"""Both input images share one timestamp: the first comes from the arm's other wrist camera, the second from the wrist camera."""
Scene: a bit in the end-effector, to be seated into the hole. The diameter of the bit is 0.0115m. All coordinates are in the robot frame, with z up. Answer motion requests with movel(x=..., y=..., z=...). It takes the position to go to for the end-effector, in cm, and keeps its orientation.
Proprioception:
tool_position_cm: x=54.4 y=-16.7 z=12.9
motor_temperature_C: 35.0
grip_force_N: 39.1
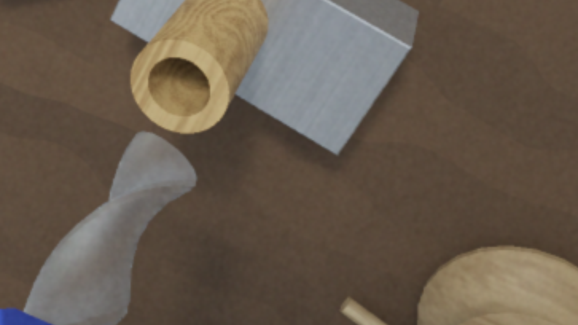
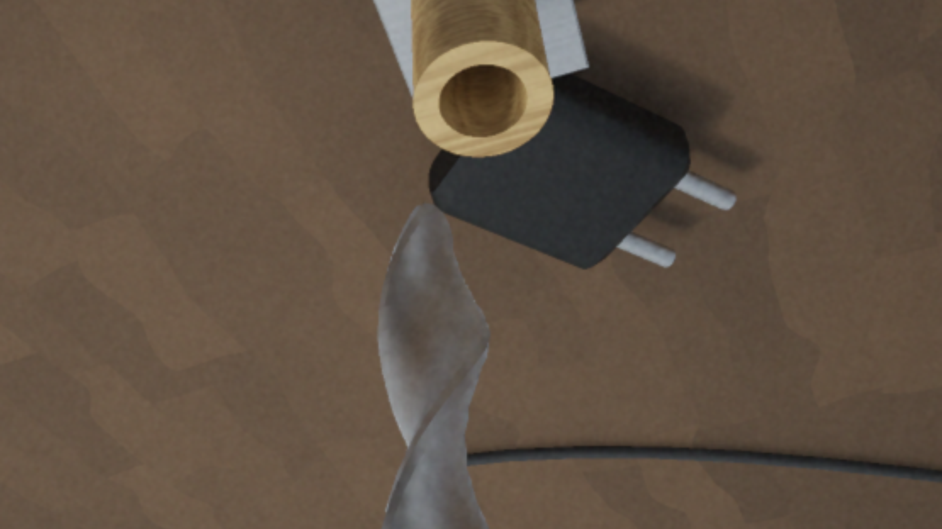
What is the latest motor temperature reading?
35.0 C
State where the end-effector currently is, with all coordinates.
x=54.4 y=-16.7 z=12.9
